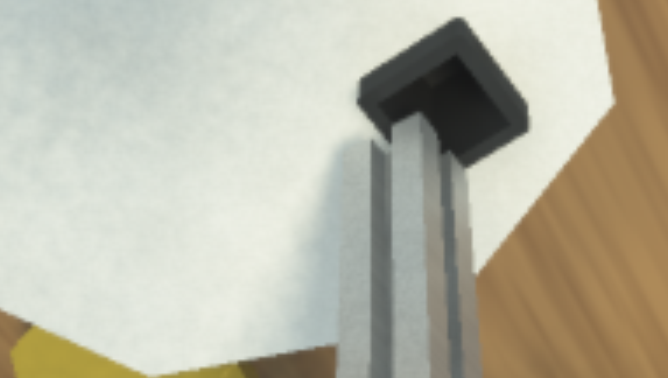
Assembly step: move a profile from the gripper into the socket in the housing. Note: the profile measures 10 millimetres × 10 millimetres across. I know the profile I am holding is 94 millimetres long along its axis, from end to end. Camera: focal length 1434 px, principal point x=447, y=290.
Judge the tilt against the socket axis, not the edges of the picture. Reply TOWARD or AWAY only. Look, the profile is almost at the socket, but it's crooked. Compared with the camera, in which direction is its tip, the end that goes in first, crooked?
TOWARD
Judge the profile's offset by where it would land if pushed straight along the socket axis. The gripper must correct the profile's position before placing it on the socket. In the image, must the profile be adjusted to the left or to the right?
To the right
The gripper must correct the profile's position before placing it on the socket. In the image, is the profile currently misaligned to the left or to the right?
To the left
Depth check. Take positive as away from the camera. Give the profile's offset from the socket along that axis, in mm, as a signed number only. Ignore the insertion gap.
+5.6
